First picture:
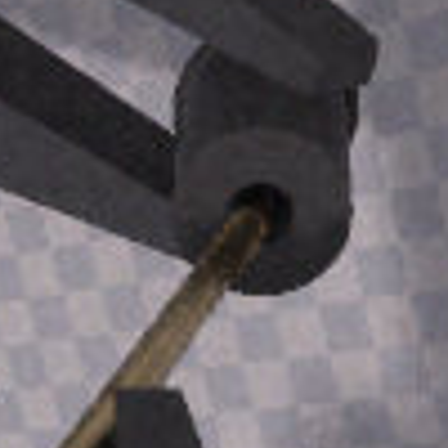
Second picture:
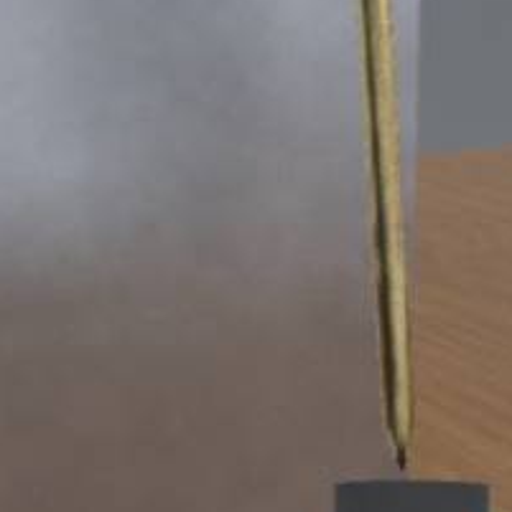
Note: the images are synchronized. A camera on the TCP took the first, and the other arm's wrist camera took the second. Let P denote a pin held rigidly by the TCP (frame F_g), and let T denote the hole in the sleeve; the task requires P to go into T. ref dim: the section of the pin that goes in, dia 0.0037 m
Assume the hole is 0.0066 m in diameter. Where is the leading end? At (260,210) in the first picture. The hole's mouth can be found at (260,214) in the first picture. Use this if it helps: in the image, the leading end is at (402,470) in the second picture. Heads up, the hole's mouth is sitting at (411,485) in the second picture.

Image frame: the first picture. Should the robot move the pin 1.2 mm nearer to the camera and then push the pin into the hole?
Not yet. That move goes the wrong way. Swing the pin's rear end 11° to the right and 7° further from the camera, pivoting on its leading end. Move the pin 1.2 mm further from the camera. Then push it straight in.
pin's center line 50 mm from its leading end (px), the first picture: (131,388)
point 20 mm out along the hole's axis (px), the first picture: (257,301)
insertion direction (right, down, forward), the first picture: [0.12, -0.51, 0.85]
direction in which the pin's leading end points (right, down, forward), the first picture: [0.30, -0.39, 0.87]
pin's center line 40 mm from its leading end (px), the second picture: (378,95)
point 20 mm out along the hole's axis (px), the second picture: (413,313)
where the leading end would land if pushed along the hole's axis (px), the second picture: (401,485)
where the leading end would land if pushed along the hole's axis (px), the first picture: (260,203)
